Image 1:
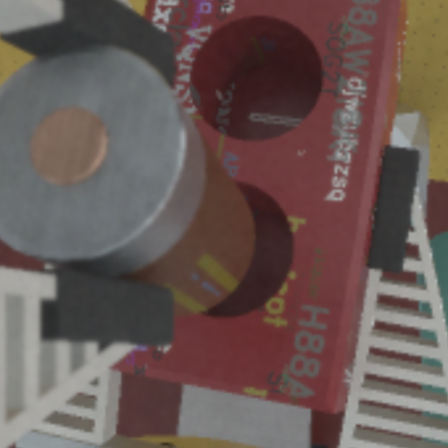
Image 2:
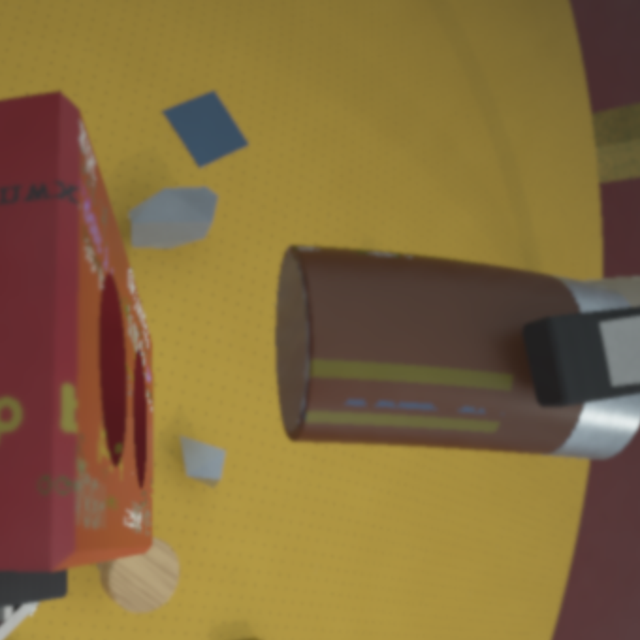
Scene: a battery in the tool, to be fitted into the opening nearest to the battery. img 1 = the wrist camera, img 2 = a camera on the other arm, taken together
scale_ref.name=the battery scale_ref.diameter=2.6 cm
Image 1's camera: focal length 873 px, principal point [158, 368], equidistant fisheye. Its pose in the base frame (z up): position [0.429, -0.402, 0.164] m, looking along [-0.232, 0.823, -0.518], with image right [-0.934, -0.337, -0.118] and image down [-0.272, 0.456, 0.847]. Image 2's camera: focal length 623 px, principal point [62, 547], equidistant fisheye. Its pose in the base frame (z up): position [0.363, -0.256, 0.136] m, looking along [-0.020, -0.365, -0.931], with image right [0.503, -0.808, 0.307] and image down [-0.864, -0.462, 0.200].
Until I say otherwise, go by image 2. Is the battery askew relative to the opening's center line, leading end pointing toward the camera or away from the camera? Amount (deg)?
toward, 2°

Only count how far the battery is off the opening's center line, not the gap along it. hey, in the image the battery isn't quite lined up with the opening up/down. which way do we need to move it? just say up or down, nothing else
down

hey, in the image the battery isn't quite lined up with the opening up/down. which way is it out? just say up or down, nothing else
up

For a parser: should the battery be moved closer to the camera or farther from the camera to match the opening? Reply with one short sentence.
It should be moved farther from the camera.

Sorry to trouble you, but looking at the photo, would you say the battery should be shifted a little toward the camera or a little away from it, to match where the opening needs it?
away

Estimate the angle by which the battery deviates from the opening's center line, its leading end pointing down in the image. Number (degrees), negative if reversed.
-1
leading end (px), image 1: [177, 239]
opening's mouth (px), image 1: [224, 248]
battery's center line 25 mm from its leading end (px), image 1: [134, 201]
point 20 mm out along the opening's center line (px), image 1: [201, 229]
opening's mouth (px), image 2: [115, 369]
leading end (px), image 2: [289, 343]
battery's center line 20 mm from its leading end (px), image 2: [429, 351]
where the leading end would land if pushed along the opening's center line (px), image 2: [112, 344]
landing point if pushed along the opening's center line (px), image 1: [207, 259]
